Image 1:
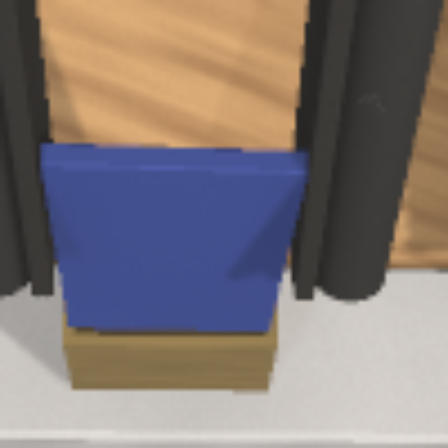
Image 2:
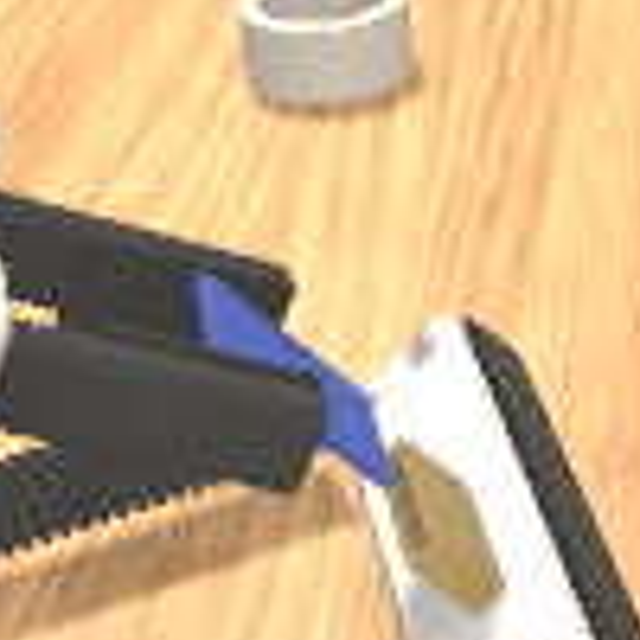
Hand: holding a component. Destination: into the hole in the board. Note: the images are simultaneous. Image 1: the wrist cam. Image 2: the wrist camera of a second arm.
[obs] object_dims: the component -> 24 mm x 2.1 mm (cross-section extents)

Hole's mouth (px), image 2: [404, 500]
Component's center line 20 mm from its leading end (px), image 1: [172, 230]
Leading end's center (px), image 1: [169, 321]
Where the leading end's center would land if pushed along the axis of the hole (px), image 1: [169, 358]
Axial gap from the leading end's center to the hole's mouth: 1.0 cm
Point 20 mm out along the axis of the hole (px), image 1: [169, 238]
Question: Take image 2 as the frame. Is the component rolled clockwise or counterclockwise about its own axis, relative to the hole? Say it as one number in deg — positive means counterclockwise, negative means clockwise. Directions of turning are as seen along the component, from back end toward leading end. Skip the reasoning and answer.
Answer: 0
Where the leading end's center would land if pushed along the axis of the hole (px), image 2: [427, 478]
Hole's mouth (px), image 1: [170, 323]
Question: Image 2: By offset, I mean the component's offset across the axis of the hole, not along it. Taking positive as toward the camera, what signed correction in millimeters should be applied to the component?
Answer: -2 mm
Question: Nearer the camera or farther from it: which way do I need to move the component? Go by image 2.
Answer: Farther from it.
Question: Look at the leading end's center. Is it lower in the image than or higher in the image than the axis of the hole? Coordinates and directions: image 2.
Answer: Higher
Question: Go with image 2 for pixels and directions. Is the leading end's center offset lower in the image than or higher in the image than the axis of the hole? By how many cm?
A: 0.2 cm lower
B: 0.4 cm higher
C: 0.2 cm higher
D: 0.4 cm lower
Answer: B
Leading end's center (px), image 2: [376, 442]
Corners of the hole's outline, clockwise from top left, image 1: [73, 310], [266, 313], [266, 336], [73, 334]
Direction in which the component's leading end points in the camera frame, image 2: [0.62, 0.61, 0.50]
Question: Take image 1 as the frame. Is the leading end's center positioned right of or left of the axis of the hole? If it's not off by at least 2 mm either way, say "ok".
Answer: ok
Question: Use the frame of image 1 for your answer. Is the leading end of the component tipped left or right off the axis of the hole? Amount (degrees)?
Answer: 1 degree left
